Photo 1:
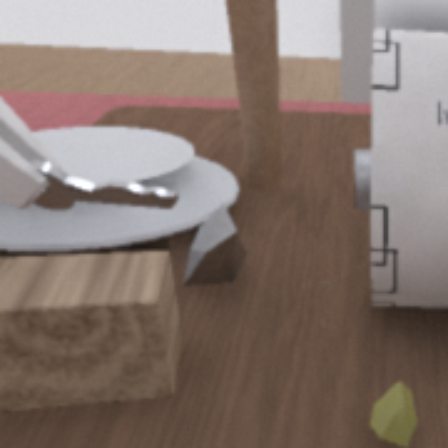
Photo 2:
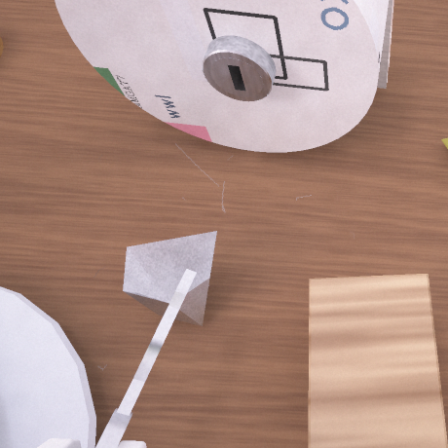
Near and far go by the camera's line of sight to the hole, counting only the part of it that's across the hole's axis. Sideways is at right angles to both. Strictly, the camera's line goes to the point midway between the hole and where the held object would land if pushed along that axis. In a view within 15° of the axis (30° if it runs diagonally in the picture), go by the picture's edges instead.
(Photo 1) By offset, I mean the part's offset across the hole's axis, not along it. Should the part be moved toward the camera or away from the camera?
toward the camera

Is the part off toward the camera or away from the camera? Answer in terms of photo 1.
away from the camera

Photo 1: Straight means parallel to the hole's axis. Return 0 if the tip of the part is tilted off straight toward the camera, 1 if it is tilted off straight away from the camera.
0

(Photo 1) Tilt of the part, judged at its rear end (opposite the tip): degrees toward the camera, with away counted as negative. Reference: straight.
-8°

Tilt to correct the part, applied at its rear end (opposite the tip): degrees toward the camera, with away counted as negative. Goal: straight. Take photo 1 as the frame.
8°

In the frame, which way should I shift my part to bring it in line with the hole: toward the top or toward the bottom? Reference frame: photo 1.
top

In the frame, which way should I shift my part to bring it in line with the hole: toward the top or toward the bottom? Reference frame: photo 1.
top

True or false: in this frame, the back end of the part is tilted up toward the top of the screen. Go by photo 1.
True

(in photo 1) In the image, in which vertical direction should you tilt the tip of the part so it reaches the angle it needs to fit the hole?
Up

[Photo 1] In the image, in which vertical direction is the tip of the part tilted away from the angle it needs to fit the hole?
Down
